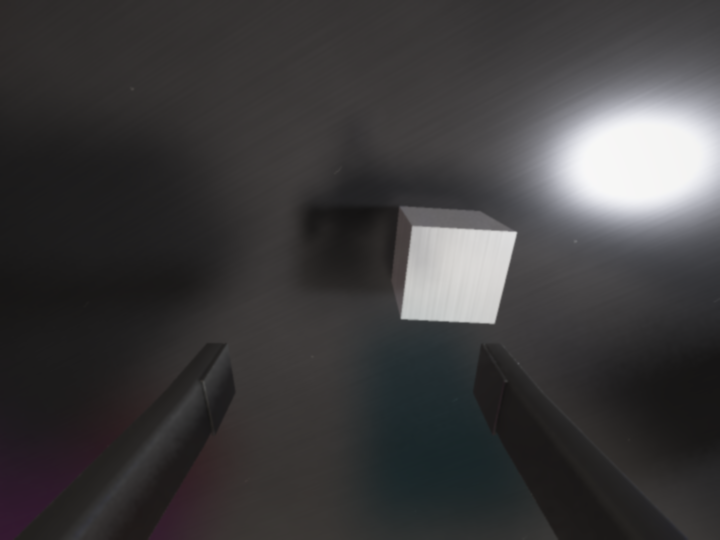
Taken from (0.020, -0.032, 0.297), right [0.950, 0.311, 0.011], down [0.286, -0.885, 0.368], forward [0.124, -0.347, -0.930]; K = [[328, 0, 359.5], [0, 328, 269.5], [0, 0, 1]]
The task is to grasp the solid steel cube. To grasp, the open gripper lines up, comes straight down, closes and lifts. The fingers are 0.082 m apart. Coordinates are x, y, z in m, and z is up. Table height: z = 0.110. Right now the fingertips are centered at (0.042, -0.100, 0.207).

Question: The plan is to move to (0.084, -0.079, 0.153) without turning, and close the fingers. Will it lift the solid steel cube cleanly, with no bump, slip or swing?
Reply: Yes.

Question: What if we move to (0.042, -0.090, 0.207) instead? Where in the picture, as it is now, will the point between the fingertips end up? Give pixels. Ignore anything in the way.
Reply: (364, 343)

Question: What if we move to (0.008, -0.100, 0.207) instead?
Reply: (256, 342)
